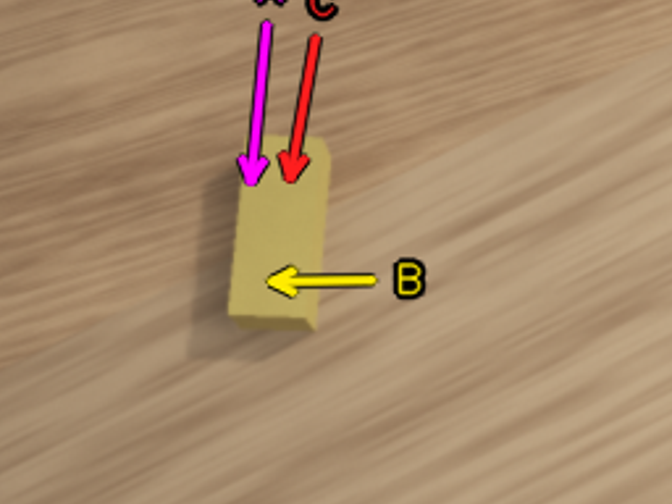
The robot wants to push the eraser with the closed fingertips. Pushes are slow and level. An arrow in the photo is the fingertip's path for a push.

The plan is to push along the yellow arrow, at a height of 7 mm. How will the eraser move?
It slides, and turns clockwise by about 30° (seen from above).

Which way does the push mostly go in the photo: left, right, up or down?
left
